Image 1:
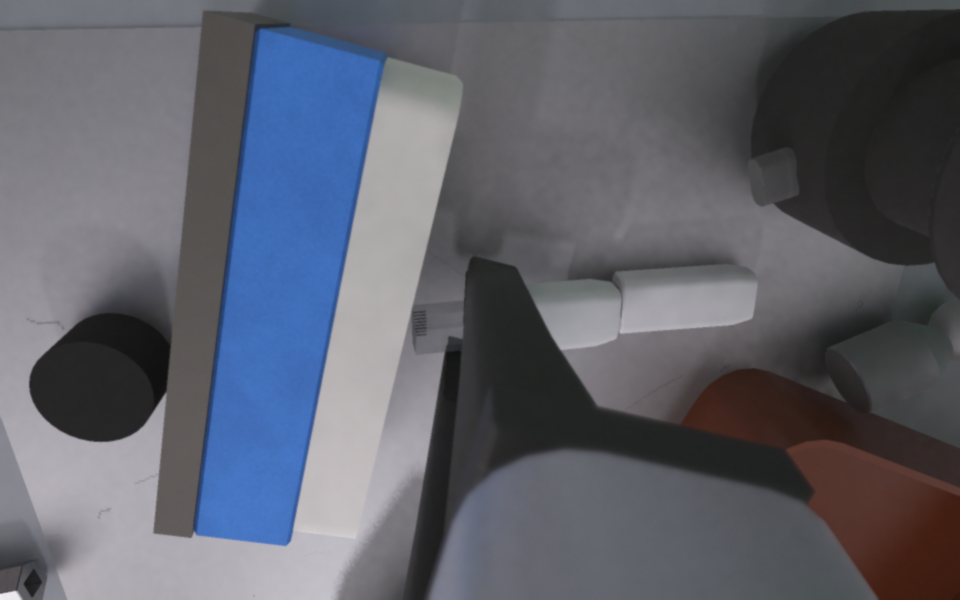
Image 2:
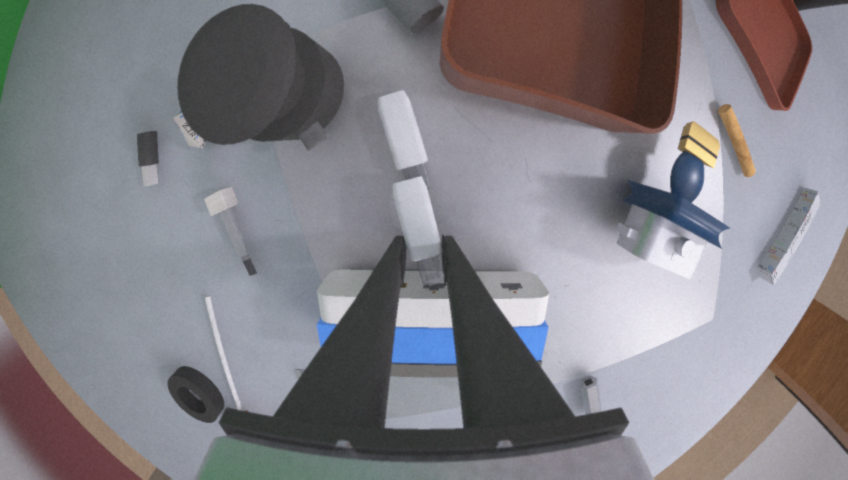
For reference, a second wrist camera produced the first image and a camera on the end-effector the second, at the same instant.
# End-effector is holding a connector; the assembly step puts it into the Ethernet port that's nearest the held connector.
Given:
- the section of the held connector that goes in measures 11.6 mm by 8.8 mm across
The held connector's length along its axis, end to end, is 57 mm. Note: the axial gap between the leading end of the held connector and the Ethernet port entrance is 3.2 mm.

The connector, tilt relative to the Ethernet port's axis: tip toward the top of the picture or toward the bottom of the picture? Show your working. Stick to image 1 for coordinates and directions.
Tip at [413, 330]
50 mm back along its center line: [590, 312]
If it were straight, that would be at [588, 363]
The difference has a component of 50.1 px toward the top of the picture
At about 3.56 px/mm, that's 50.1 / 3.56 = 14.1 mm
Its rear end leans asin(14.1 / 50) = 16° that way, so its tip points toward the bottom of the picture
Answer: Down

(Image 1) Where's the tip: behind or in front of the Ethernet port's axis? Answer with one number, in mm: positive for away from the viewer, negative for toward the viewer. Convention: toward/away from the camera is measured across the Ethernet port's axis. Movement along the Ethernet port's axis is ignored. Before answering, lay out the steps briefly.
Image 1: tip at [413, 330], Ethernet port at [401, 326]
Image 2: tip at [433, 281], Ethernet port at [434, 285]
Let g be the gap along the axis, d the offset away from image 1's camera, and s the offset downward in image 1
s ≈ 0.4 mm
In image 1 it looks 3.3 mm out along the axis: 1.0 g - 0.08 d = 3.3
In image 2 it looks 2.2 mm out along the axis: 0.9 g + 0.39 d - 0.18 s = 2.2
Solving: g = 3.2 mm, d = -1.5 mm
Answer: -1.5

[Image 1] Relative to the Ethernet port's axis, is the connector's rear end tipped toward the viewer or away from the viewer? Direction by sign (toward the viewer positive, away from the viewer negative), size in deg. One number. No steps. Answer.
0
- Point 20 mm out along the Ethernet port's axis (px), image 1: [473, 340]
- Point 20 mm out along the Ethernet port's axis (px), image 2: [434, 251]
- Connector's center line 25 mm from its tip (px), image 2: [422, 238]
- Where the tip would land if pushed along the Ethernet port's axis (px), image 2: [433, 286]
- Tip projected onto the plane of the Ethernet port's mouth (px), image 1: [401, 327]

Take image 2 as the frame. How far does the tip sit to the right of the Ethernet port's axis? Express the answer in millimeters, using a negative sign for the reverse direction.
-0.3
